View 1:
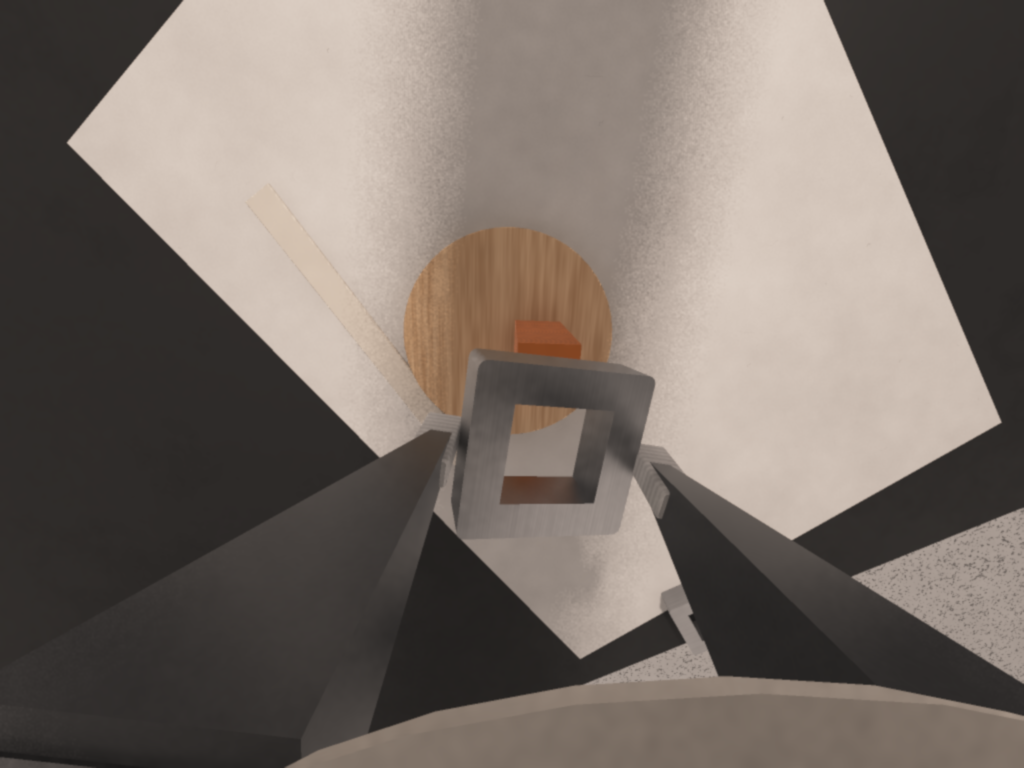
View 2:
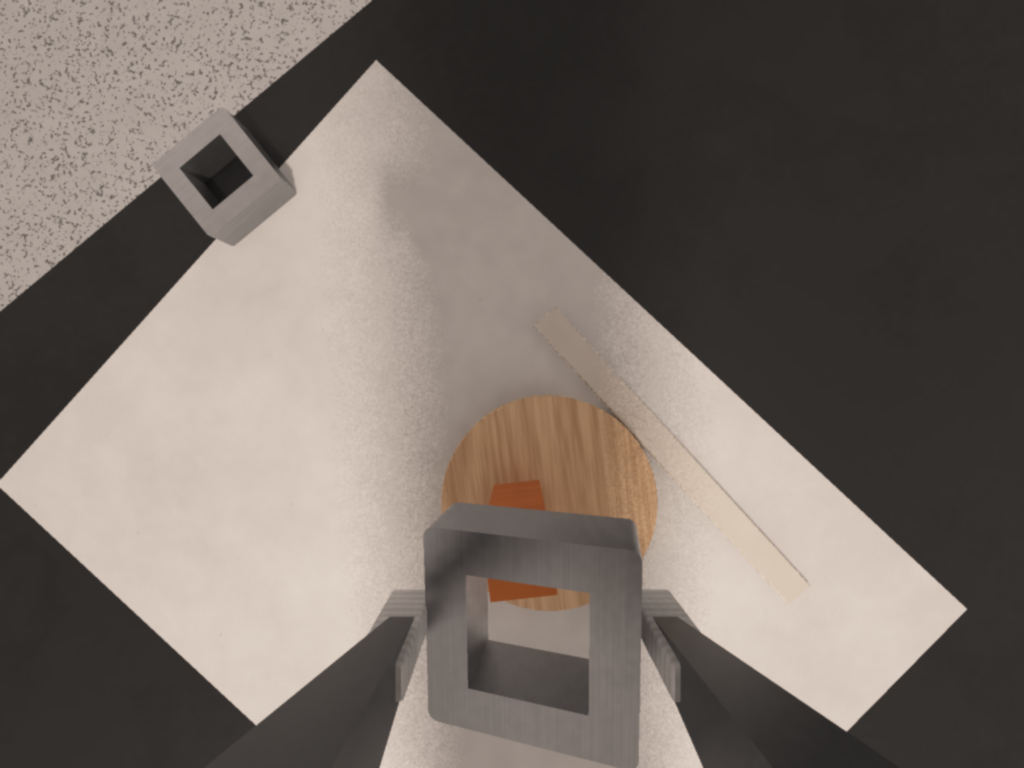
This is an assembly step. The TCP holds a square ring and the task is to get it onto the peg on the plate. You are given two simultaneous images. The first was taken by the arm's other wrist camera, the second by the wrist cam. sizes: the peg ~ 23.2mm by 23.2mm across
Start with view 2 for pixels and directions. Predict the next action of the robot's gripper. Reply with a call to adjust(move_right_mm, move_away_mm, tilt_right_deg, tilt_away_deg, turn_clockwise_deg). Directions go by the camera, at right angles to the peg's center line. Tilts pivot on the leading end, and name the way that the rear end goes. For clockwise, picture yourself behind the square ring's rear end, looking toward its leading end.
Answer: adjust(-4.8, 8.8, 14, -3, -7)
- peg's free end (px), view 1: [547, 374]
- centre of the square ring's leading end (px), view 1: [539, 434]
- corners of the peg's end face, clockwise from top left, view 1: [517, 342], [581, 344], [576, 404], [515, 403]
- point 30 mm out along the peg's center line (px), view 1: [557, 402]
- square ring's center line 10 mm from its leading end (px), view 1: [551, 449]
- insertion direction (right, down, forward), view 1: [-0.01, -0.30, 0.96]
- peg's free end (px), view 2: [519, 565]
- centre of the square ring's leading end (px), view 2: [538, 599]
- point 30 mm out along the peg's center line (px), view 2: [520, 622]
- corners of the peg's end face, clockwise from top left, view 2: [482, 535], [549, 527], [557, 594], [490, 602]
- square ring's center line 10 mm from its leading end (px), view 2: [530, 627]
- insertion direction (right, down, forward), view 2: [0.02, -0.02, 1.00]
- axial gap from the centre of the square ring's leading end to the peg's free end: 35 mm
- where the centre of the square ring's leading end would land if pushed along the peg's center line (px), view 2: [532, 539]
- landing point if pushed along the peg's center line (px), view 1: [532, 395]
